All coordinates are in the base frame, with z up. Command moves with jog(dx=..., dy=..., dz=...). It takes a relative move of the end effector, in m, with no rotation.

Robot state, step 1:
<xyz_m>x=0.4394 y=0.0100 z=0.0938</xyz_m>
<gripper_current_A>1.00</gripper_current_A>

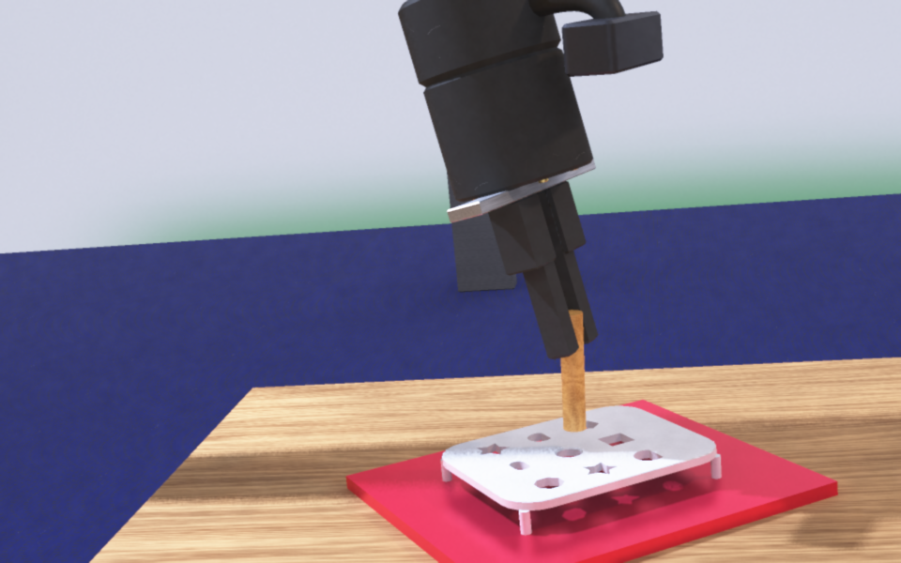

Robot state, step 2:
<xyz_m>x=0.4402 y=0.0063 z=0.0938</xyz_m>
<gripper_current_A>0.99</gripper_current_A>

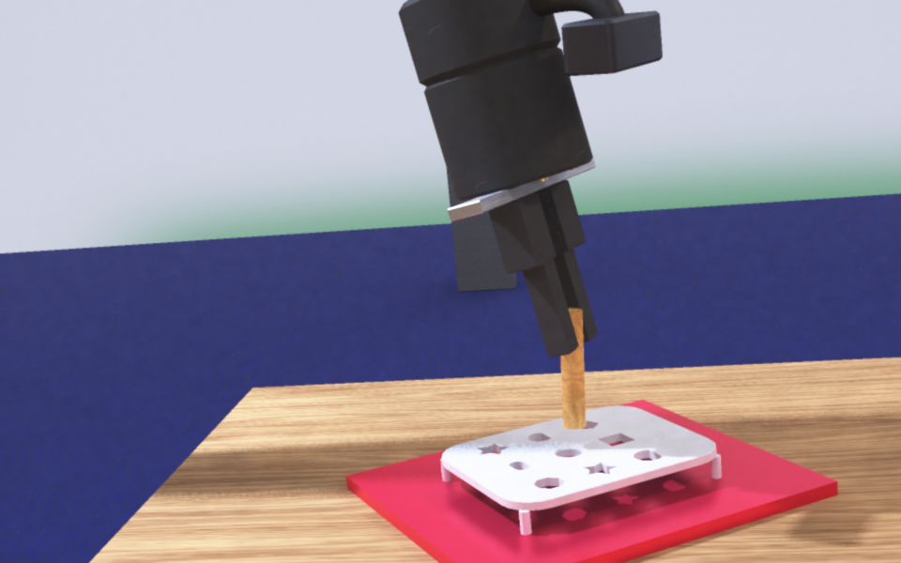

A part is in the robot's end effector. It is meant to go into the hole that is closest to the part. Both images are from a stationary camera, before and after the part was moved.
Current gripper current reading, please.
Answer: 0.99 A
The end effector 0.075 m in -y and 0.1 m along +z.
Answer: jog(dx=0.0000, dy=-0.0750, dz=0.1000)
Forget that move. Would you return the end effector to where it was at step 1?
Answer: jog(dx=-0.0008, dy=0.0037, dz=0.0000)
